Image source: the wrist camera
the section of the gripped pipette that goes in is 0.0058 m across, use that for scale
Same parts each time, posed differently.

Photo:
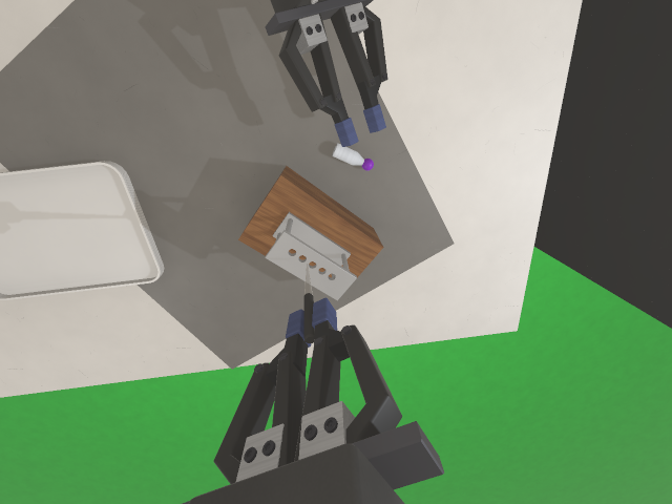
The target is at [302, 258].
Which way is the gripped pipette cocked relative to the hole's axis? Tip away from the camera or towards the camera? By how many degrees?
Away, 1.5°
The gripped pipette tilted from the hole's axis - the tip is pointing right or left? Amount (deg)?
Left, 2.1°

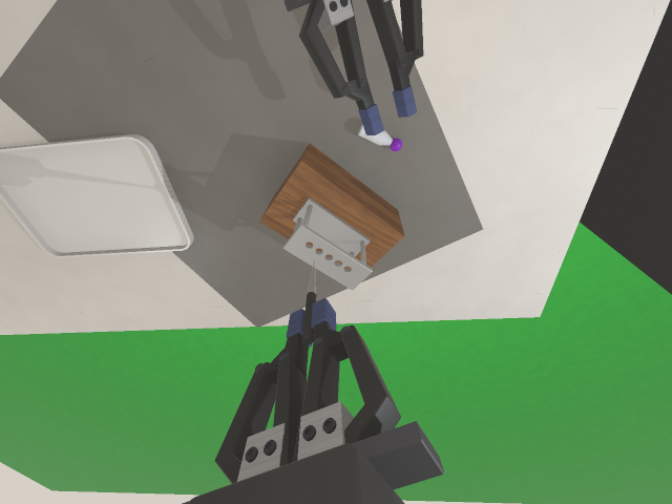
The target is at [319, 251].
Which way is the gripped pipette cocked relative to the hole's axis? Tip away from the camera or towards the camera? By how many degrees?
Away, 9.7°
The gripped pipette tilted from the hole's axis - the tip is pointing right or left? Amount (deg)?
Left, 2.8°

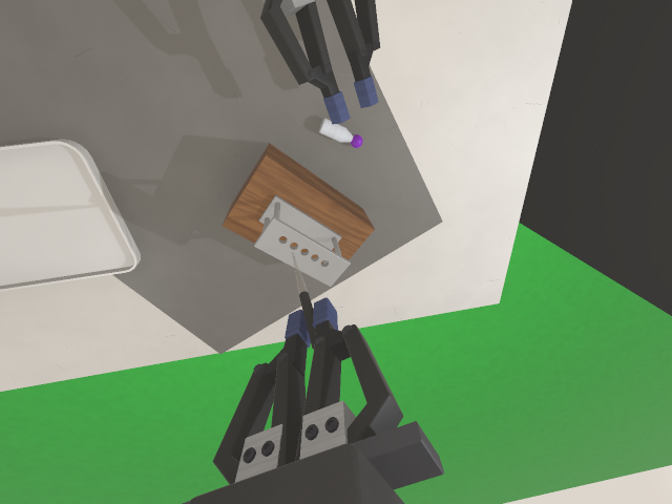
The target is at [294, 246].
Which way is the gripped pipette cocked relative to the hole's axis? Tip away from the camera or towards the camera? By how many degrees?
Towards, 4.3°
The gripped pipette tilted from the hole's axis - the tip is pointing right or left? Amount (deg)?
Left, 7.5°
